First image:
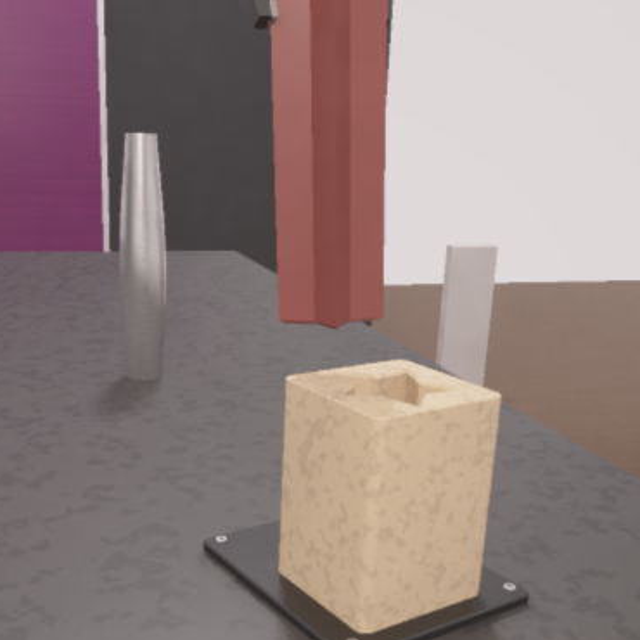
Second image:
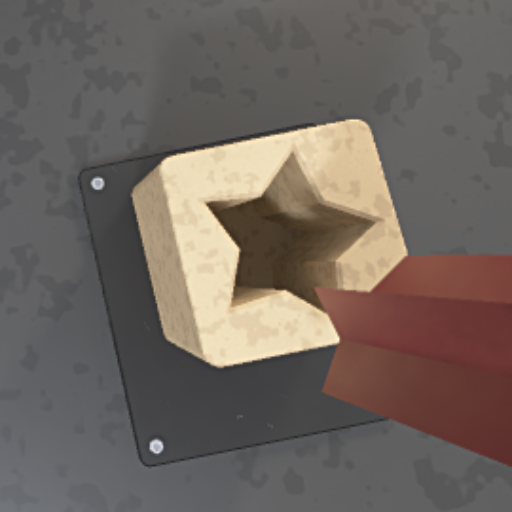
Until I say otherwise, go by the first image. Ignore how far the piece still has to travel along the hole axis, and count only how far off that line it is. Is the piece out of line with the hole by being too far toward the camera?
No

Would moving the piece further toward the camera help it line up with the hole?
Yes

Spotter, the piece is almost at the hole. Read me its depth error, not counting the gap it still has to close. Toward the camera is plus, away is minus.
-12.1 mm

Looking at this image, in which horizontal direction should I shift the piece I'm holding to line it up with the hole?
To the right.

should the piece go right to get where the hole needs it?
yes

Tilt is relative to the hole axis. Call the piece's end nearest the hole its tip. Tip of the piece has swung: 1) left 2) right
2
